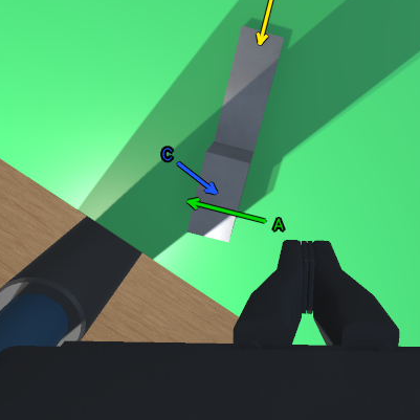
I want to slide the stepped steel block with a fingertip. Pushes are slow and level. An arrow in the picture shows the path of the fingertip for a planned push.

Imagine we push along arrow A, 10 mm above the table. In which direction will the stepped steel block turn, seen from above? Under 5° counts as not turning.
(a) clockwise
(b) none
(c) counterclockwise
a
